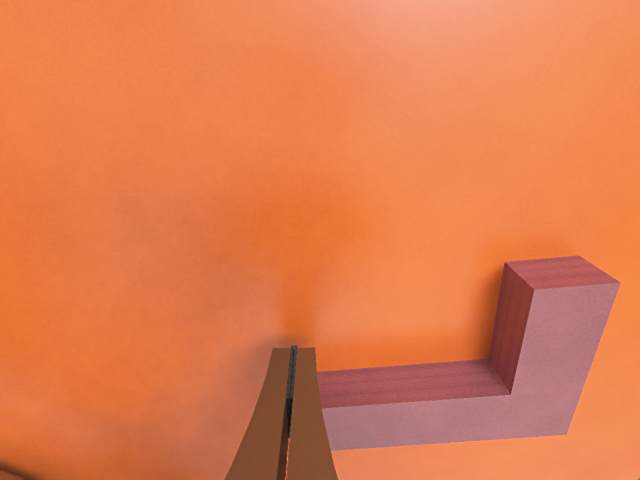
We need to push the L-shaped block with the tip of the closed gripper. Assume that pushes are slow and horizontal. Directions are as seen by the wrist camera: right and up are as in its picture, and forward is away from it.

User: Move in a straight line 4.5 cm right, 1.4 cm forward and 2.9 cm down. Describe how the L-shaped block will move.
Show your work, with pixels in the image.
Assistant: The push goes from (295, 364) to (413, 424).
In the image, it goes mostly right.
The center of mass is at (462, 381).
The push's line passes below the center of mass.
Pushing right, below the center of mass, turns it counterclockwise.
Answer: It slides, and turns counterclockwise by about 35° (seen from above).

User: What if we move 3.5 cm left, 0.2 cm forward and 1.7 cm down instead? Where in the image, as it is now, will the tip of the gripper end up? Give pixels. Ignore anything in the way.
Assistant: (195, 410)
